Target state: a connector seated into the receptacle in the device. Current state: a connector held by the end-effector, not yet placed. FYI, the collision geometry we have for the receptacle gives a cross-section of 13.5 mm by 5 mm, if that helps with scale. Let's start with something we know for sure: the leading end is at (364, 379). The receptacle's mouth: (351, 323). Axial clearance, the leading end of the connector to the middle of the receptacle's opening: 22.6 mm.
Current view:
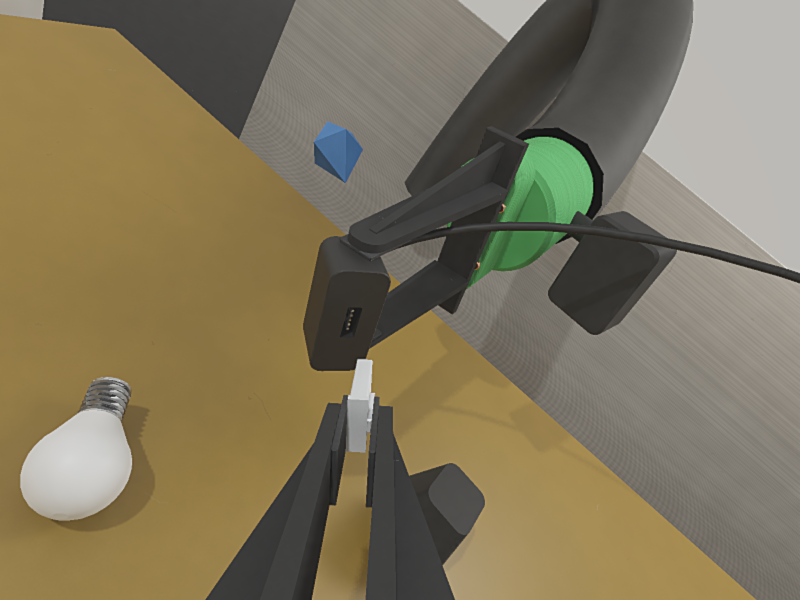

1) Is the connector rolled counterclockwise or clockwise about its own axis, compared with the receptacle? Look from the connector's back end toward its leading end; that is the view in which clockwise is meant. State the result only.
counterclockwise

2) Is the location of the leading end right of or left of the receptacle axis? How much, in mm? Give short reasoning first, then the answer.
Leading end at (364, 379), receptacle at (351, 323)
Gap along the axis ≈ 22.6 mm
Pushed straight in, it lands at (348, 328)
Its miss has a component of 3.7 px left
Scale that way ≈ 3.0 px/mm
Offset = 3.7 / 3.0 = 1.2 mm
So: 1.2 mm left

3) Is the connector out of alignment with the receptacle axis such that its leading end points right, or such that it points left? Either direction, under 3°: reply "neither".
right

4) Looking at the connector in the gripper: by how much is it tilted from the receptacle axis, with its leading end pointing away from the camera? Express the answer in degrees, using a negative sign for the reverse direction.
28

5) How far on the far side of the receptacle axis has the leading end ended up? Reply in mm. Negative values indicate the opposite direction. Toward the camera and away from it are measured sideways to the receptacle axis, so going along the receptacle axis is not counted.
2.3

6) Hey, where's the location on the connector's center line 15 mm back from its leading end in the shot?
(360, 403)

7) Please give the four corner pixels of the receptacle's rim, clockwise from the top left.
(348, 307), (362, 307), (353, 337), (339, 337)

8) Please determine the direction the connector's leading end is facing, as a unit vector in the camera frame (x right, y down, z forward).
[0.00, -0.27, 0.96]

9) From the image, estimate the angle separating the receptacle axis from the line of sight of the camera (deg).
44

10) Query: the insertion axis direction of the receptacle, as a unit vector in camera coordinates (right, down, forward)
[-0.27, -0.63, 0.73]

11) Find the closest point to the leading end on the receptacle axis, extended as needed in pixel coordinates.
(366, 373)
